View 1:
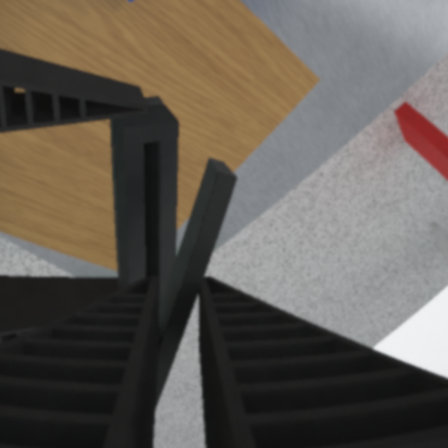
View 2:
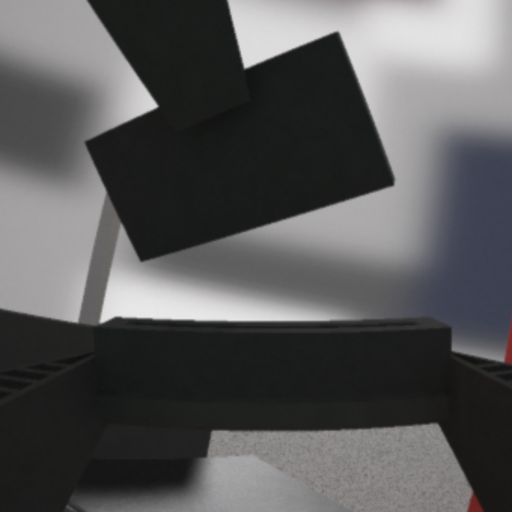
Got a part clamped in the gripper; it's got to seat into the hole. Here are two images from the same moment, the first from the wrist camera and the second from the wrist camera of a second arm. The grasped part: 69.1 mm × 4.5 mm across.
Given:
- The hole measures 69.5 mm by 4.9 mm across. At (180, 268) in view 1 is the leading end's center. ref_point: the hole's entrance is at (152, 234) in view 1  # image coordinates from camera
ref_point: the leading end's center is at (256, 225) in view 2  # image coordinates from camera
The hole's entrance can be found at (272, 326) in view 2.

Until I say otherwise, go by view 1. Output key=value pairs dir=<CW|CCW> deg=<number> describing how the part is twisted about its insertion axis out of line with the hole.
dir=CW deg=20
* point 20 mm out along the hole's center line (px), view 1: (170, 271)
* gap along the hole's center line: 24 mm
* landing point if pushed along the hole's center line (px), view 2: (256, 325)

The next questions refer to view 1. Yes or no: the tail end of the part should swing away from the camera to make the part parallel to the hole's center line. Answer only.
yes

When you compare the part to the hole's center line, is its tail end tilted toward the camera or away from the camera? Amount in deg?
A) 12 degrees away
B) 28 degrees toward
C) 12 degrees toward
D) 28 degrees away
B

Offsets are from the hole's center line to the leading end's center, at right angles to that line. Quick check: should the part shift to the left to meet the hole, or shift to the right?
It should shift to the left.

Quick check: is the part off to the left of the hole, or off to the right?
It's off to the right.
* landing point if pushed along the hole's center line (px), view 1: (157, 224)

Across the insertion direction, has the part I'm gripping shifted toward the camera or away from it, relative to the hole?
It has shifted toward the camera.

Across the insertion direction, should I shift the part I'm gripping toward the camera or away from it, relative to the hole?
I should shift it away from the camera.
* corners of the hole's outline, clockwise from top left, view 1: (144, 143), (159, 141), (159, 305), (146, 308)
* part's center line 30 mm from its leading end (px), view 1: (181, 306)
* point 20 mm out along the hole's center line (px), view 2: (272, 242)
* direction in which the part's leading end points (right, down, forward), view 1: [0.00, 0.01, 1.00]
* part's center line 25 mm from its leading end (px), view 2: (214, 129)

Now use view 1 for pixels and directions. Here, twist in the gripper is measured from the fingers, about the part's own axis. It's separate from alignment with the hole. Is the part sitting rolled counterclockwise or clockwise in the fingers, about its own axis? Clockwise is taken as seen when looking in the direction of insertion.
clockwise

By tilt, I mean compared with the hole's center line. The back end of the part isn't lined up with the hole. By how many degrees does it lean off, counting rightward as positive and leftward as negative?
-8°

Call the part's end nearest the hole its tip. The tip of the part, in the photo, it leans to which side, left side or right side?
right

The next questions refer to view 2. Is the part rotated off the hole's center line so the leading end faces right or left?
right

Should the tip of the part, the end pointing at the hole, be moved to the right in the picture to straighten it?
No
